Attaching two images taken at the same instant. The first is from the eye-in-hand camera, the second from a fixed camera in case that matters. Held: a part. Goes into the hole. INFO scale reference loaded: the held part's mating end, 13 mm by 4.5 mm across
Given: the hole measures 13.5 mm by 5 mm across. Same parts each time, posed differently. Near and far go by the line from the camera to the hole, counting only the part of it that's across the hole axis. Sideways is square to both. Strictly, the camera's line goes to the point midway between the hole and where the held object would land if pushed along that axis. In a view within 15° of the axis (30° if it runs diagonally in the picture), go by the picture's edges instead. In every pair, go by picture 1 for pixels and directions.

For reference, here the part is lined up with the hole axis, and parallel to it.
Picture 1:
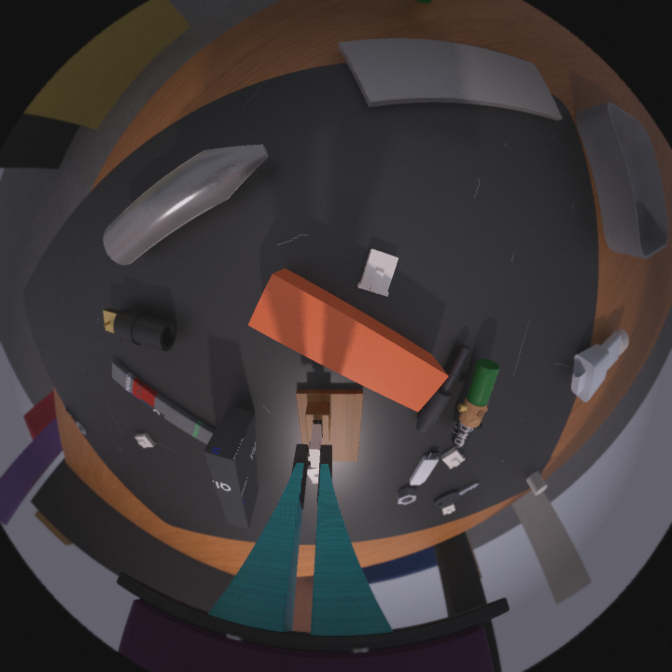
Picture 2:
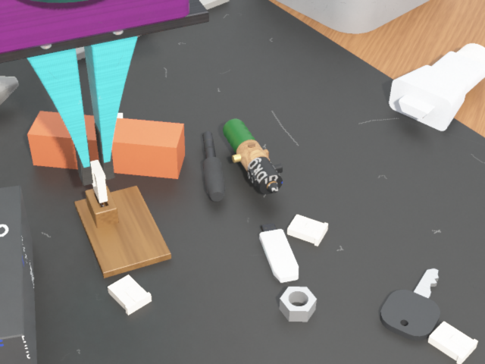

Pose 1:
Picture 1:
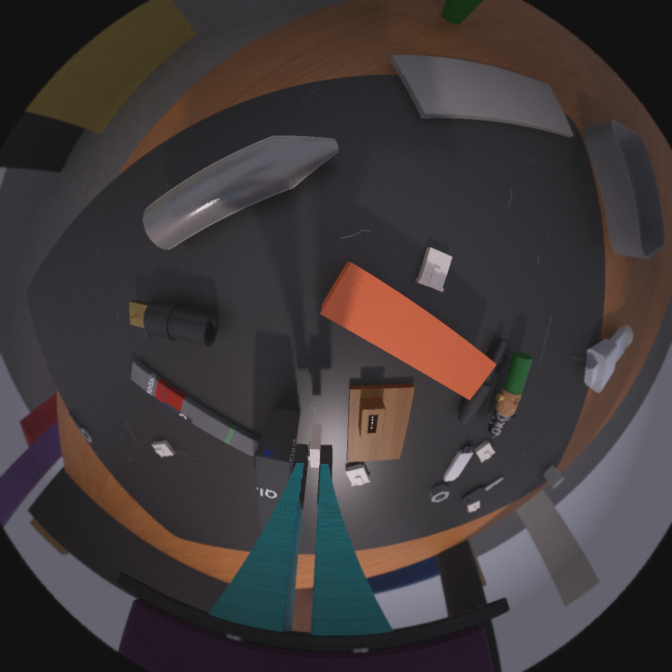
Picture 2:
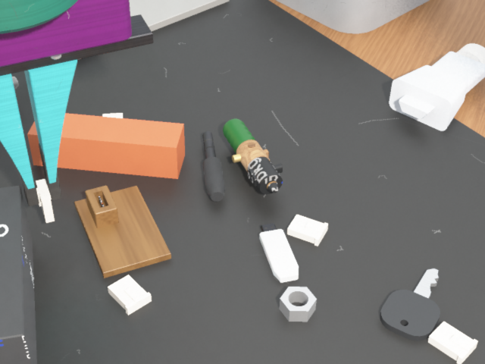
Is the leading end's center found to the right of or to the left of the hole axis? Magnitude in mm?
30.5 mm left
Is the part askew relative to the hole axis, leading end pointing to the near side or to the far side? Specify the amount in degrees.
2° to the near side
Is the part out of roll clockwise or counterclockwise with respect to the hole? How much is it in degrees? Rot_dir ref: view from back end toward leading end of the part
2° clockwise
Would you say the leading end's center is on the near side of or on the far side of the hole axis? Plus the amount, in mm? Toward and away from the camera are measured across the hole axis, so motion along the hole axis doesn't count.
1.4 mm to the far side
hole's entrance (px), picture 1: (372, 424)
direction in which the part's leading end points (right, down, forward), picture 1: [-0.01, -0.36, 0.93]

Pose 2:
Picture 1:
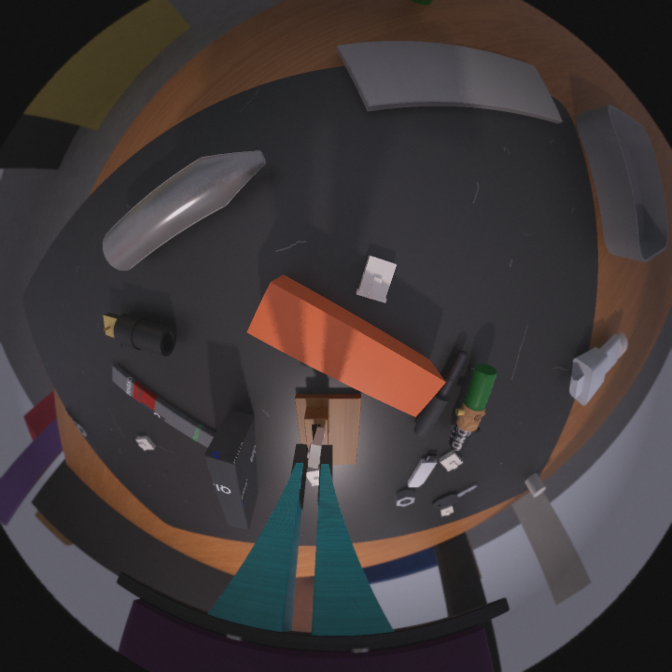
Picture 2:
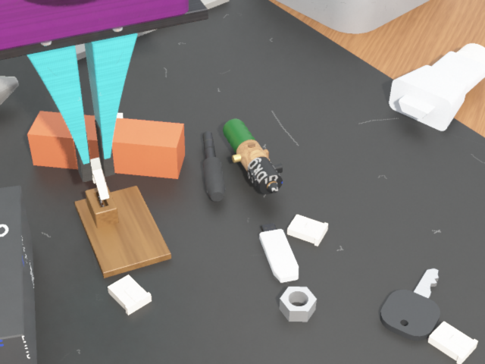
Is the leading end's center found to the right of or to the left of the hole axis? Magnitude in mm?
2.1 mm right
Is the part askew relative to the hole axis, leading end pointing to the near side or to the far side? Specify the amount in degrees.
13° to the far side
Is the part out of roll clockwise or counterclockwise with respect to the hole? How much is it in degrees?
9° clockwise
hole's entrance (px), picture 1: (316, 432)
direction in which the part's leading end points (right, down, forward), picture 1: [0.08, -0.13, 0.99]

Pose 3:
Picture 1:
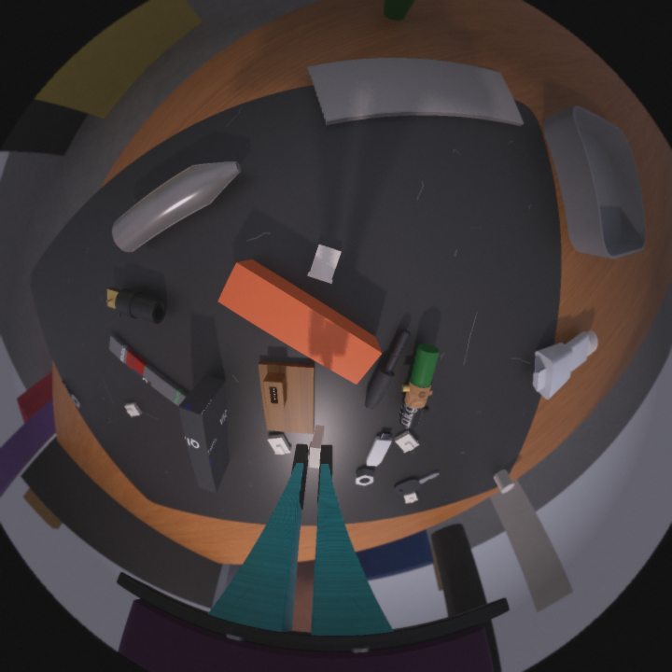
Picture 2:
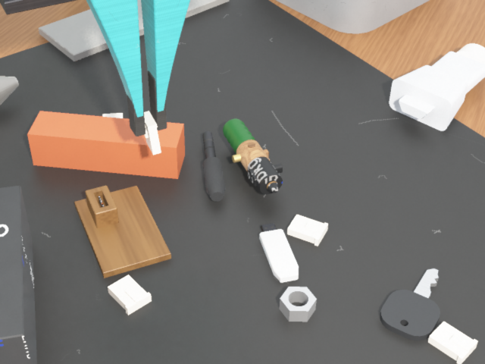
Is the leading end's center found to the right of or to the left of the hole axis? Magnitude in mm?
31.7 mm right
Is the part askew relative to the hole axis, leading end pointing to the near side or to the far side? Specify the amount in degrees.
4° to the far side
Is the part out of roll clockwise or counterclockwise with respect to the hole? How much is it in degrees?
2° clockwise
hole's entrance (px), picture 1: (273, 395)
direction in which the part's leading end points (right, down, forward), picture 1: [0.07, -0.29, 0.95]

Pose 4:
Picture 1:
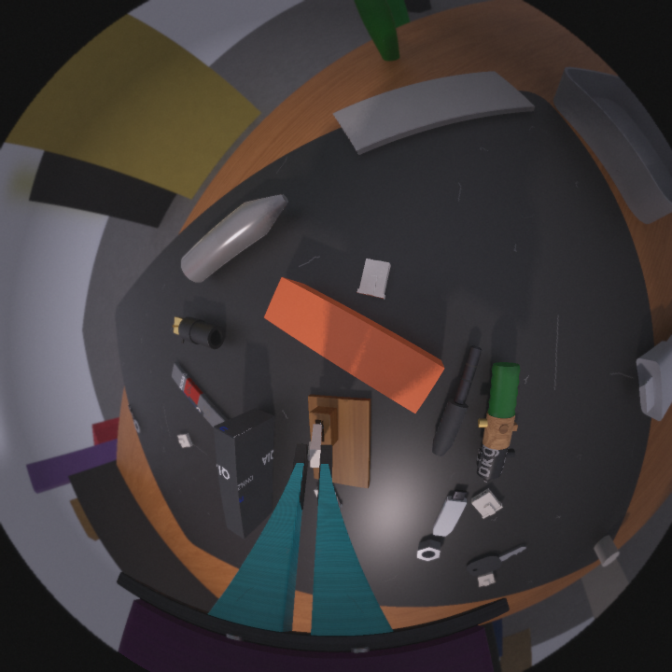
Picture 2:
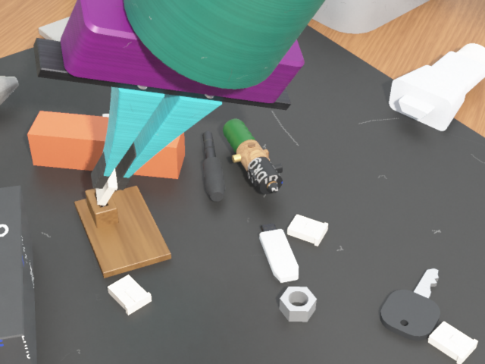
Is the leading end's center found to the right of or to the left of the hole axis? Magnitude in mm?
0.2 mm left
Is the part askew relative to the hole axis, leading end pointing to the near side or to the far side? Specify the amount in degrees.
0°
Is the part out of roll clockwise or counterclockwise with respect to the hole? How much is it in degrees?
9° clockwise
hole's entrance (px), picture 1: (319, 430)
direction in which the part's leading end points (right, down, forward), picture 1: [0.00, -0.37, 0.93]
